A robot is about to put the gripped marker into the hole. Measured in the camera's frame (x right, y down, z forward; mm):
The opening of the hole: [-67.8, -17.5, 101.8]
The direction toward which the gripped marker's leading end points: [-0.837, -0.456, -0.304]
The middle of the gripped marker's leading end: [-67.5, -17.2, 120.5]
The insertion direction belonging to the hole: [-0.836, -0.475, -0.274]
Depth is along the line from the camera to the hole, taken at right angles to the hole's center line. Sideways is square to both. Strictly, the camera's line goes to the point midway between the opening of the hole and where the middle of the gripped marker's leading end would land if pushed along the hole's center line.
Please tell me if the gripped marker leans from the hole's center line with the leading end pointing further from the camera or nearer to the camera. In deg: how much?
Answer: nearer, 2°

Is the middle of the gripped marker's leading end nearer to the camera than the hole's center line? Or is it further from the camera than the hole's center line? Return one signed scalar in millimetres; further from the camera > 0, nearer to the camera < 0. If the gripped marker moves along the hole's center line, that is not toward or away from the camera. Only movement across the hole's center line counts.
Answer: +18

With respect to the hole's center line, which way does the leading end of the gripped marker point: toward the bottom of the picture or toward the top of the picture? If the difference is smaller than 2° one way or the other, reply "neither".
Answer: neither
